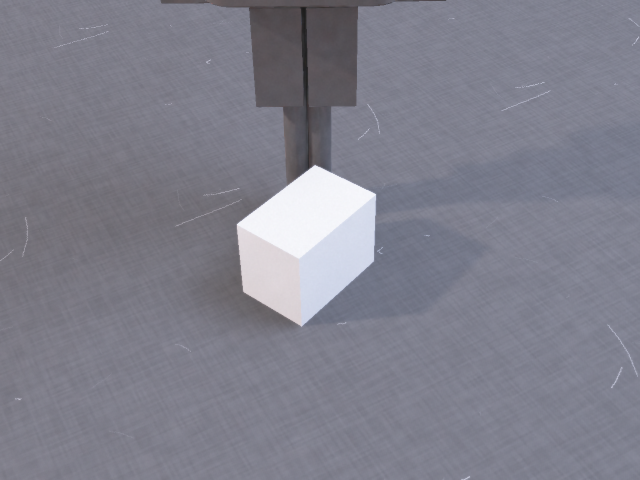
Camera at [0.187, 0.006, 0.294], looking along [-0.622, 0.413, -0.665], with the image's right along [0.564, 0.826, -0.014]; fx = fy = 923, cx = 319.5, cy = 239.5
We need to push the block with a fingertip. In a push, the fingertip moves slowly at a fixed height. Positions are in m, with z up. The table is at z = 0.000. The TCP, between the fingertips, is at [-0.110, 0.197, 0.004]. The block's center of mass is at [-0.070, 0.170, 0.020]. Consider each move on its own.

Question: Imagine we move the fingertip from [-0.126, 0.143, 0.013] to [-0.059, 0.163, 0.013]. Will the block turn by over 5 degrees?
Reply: Yes

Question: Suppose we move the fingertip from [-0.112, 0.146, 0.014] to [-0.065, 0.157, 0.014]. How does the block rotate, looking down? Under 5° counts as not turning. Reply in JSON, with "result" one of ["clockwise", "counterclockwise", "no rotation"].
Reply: {"result": "counterclockwise"}

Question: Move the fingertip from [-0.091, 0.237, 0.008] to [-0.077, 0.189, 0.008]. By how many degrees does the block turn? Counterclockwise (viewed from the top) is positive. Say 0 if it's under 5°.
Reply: 0
